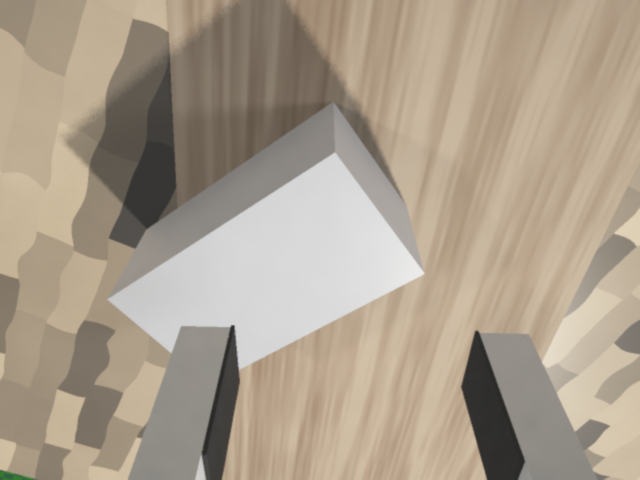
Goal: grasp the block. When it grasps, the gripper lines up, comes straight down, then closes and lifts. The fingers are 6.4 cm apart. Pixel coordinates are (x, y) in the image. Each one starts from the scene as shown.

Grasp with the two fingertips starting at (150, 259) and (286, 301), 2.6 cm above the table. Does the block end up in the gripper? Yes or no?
No

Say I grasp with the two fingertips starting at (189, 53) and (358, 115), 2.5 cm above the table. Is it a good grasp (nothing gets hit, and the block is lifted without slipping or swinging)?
No.
